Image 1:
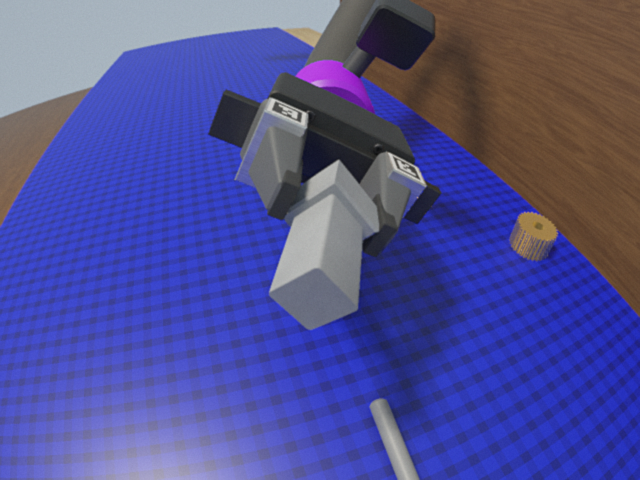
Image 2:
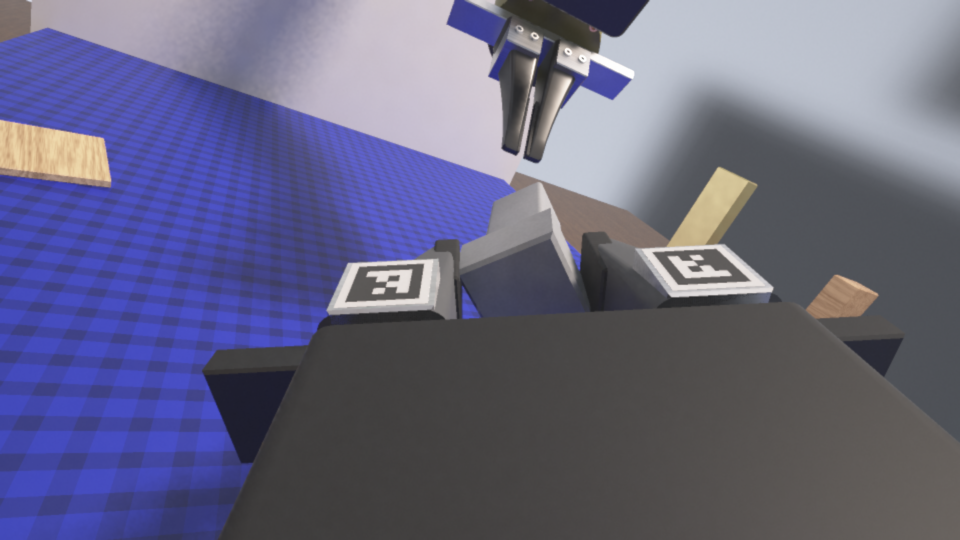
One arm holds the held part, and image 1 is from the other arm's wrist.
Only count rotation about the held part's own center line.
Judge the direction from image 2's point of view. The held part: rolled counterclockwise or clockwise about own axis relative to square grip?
Counterclockwise

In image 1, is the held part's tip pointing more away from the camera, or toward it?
Toward

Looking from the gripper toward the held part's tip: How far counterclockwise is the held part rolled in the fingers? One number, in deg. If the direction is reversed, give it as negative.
24.5

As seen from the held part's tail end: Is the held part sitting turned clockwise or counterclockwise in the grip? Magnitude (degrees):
Counterclockwise, 24.5°

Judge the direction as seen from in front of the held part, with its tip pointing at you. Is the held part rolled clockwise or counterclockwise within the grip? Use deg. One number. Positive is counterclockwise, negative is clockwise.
-24.5
